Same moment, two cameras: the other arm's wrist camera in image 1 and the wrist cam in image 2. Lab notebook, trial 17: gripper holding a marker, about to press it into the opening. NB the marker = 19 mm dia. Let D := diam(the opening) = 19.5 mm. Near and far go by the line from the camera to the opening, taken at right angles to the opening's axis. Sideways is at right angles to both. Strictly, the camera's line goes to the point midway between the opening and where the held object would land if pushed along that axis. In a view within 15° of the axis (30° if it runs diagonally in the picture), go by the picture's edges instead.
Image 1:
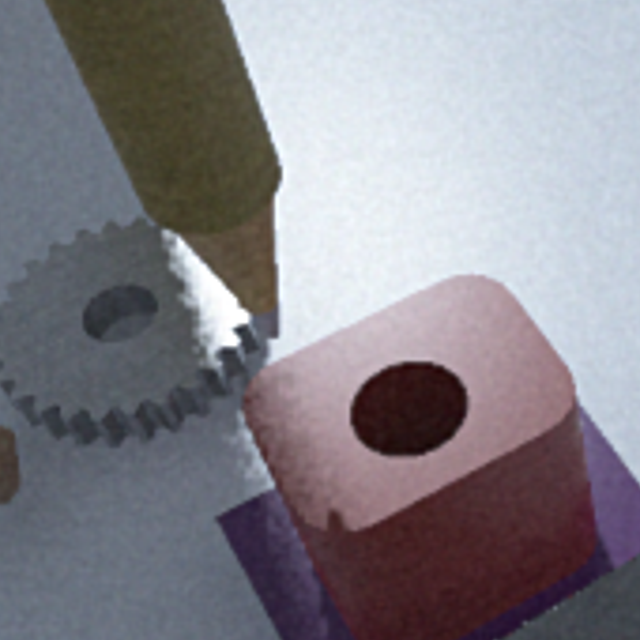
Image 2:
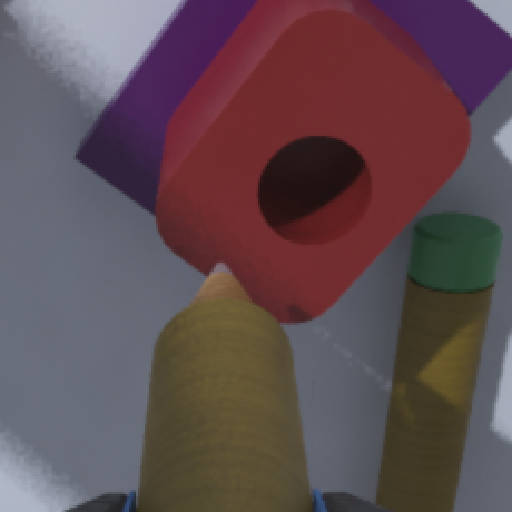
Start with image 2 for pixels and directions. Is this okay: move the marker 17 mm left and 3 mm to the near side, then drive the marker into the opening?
Not yet. That move goes the wrong way. Move the marker 17 mm right and 3 mm to the near side. Then push it straight in.

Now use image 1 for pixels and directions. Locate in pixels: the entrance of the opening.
(409, 408)

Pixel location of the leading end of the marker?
(274, 334)

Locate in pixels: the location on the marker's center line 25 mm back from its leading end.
(229, 226)

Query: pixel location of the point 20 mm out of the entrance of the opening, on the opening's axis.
(386, 334)

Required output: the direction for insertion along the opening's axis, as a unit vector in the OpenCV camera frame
[0.01, 0.59, 0.81]

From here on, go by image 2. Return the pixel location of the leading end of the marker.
(221, 268)

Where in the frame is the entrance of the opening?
(314, 191)

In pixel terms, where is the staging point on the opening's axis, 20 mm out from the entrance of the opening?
(323, 232)

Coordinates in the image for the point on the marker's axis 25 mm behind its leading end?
(221, 334)

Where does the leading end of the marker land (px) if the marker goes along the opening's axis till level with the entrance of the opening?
(220, 224)

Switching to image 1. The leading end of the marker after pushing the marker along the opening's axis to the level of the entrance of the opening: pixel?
(305, 410)
